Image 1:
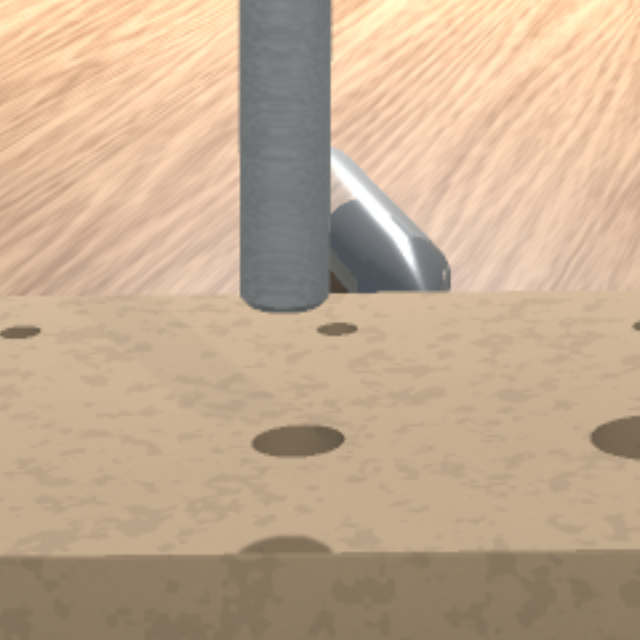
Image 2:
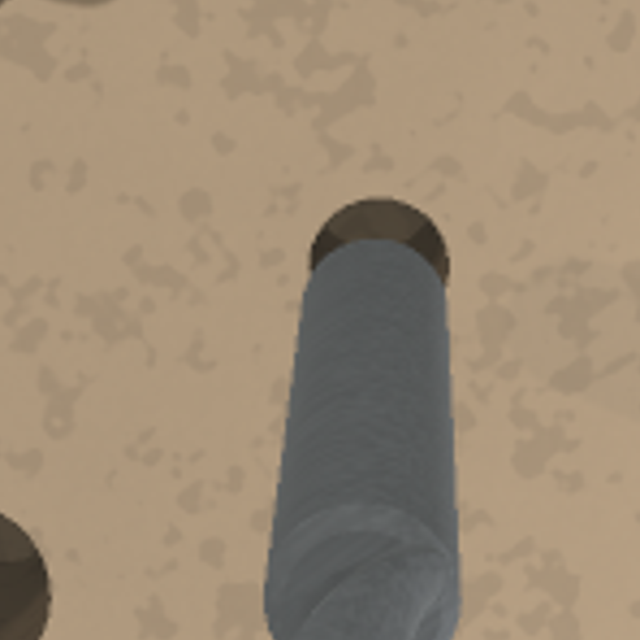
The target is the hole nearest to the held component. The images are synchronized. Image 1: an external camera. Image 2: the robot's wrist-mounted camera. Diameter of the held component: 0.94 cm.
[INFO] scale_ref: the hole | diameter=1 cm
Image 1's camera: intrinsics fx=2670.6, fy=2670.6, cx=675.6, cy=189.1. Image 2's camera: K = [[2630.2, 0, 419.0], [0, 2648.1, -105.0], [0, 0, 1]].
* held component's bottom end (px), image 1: (284, 303)
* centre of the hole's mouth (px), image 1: (298, 440)
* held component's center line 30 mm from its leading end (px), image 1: (285, 24)
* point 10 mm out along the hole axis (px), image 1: (294, 353)
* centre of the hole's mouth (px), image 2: (378, 267)
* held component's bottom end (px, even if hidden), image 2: (374, 305)
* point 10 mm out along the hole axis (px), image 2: (380, 304)
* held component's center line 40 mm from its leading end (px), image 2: (364, 552)
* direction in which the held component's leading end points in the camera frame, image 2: [0.00, -0.15, 0.99]
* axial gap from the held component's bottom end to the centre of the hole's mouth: 16.1 mm
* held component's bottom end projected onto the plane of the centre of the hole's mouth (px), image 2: (372, 246)
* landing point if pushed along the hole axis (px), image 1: (291, 445)
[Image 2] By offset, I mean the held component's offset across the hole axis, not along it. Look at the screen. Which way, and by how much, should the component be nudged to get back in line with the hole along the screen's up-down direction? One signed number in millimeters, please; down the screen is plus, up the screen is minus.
+1.5 mm
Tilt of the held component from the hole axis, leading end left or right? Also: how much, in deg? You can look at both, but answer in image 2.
right, 1°
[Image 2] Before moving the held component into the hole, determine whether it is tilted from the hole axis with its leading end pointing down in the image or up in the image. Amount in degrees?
up, 3°
